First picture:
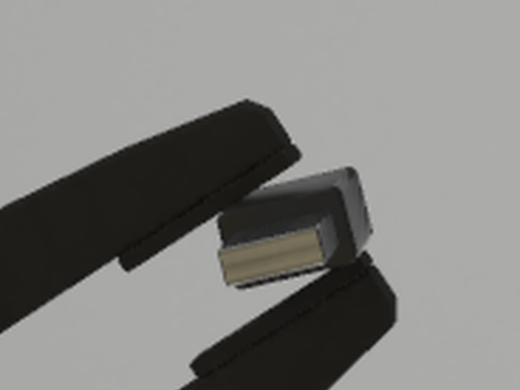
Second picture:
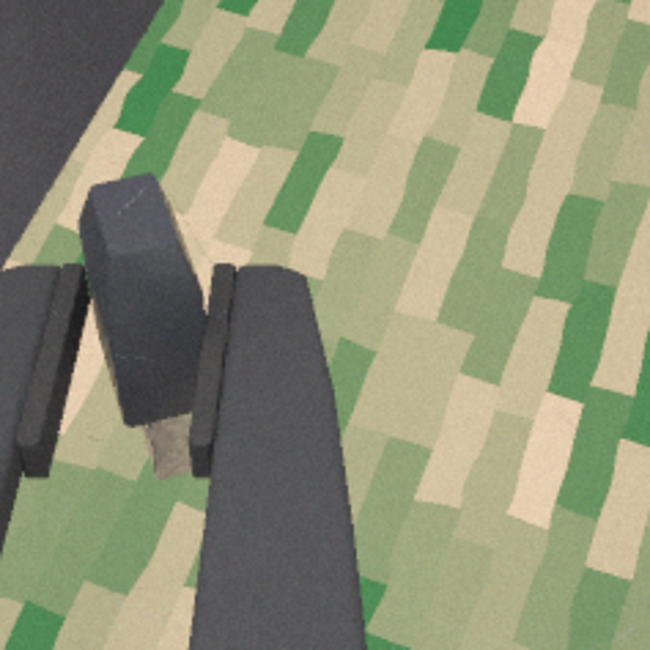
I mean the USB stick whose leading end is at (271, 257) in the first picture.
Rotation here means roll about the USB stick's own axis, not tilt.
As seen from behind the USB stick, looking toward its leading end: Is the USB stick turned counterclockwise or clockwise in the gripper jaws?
counterclockwise
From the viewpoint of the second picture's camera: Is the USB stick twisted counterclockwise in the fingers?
yes
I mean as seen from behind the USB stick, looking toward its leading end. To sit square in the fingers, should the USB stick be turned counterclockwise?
no
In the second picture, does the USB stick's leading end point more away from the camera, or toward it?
away
